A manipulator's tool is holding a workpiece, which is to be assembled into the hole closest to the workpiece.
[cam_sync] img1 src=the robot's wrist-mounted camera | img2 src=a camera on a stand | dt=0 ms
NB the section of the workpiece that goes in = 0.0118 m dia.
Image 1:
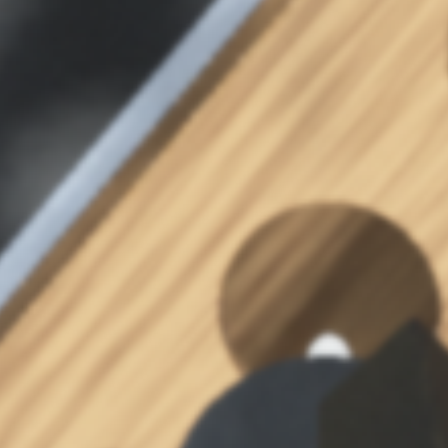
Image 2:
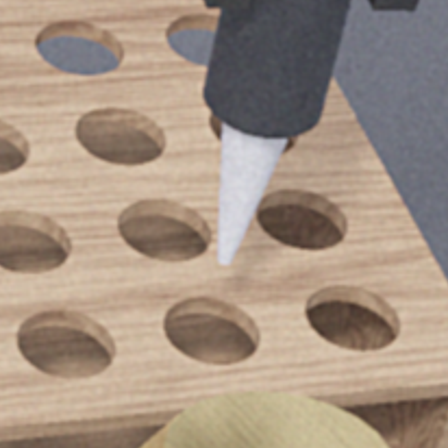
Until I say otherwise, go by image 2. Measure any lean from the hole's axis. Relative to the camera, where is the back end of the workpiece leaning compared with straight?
Away from the camera
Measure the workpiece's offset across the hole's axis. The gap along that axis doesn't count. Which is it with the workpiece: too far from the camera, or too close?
Too close to the camera, 1 mm.
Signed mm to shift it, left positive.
-1 mm
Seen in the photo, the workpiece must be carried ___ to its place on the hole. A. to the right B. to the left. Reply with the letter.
A
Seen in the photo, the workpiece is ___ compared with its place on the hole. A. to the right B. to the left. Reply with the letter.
B
